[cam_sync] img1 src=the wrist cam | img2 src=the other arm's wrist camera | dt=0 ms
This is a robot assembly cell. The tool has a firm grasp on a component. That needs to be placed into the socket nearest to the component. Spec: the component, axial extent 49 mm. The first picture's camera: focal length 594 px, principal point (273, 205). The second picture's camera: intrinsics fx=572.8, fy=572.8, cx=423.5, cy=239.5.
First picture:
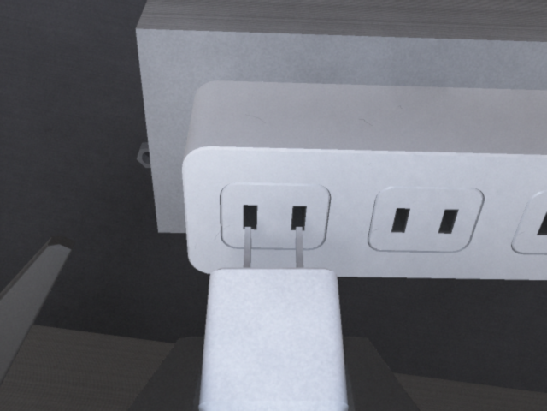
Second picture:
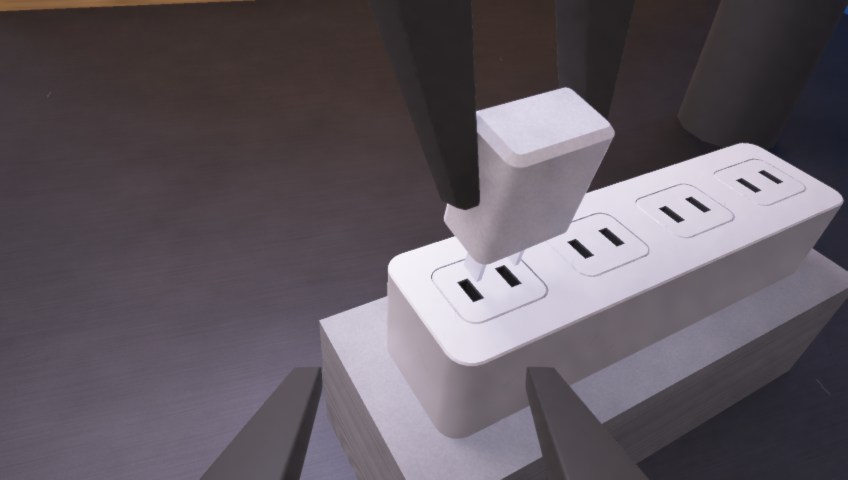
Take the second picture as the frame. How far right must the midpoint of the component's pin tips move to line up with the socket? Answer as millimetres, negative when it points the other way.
0.5
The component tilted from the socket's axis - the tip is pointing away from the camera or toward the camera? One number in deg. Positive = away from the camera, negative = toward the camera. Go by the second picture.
7
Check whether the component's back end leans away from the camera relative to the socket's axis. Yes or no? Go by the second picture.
No
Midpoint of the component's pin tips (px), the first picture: (273, 233)
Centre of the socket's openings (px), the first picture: (274, 217)
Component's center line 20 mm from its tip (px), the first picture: (273, 301)
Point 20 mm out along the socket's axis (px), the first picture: (275, 273)
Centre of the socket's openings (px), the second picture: (489, 282)
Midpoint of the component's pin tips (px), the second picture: (491, 265)
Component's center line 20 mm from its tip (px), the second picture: (509, 215)
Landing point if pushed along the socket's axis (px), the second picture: (487, 282)
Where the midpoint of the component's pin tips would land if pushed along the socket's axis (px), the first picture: (273, 216)
